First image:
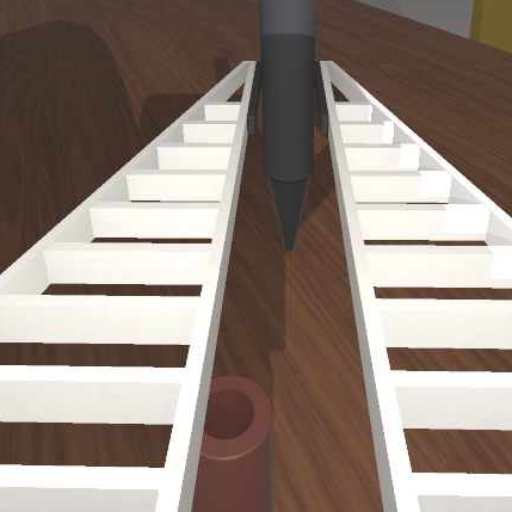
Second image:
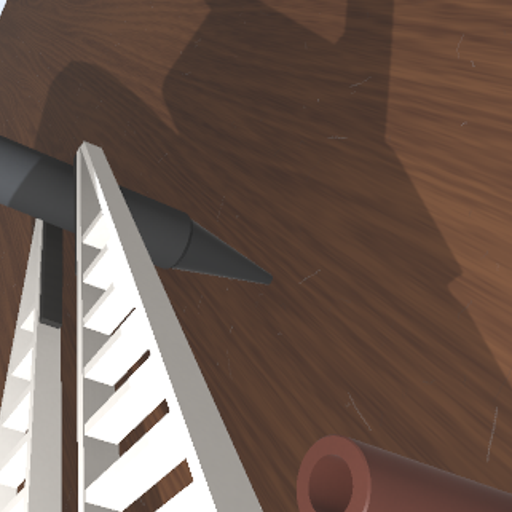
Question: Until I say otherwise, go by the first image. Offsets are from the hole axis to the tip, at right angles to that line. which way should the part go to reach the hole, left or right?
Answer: left
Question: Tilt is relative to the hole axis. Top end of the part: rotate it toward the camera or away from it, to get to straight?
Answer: Toward
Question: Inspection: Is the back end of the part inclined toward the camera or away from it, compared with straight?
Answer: The back end is inclined 2° away from the camera.
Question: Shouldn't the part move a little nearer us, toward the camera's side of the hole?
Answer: Yes
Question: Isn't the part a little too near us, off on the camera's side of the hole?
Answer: No
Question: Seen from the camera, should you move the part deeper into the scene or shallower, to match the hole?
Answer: Shallower
